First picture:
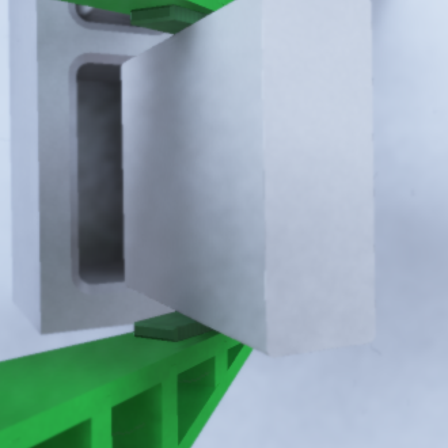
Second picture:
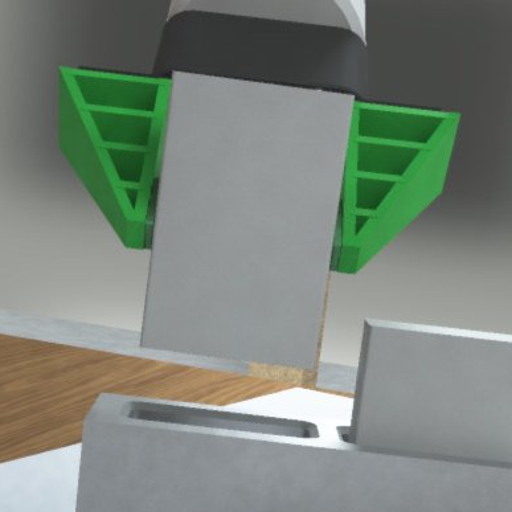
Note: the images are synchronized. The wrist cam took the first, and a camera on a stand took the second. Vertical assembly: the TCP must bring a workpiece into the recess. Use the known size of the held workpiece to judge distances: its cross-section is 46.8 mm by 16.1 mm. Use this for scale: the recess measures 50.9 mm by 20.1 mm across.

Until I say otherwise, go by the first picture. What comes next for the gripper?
Shift the workpiece 3.0 mm left. Then slide it straight in.
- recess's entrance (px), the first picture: (124, 173)
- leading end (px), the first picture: (161, 174)
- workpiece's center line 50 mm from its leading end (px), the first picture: (255, 172)
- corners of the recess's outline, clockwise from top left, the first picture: (77, 60), (166, 66), (168, 279), (80, 286)
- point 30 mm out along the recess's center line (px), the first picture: (164, 174)
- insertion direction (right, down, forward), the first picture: [-0.53, -0.02, 0.85]
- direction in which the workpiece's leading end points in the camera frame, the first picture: [-0.52, 0.00, 0.85]
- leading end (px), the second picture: (227, 354)
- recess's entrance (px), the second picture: (220, 419)
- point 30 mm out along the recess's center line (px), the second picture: (232, 312)
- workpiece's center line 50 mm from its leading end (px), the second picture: (252, 168)
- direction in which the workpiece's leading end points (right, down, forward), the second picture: [-0.13, 0.97, 0.19]
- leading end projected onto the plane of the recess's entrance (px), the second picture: (219, 421)
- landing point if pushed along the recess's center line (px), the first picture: (137, 174)
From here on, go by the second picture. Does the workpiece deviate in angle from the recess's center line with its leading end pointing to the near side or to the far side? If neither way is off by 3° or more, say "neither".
neither
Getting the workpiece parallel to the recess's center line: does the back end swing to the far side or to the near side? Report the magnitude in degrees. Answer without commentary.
near side, 1°
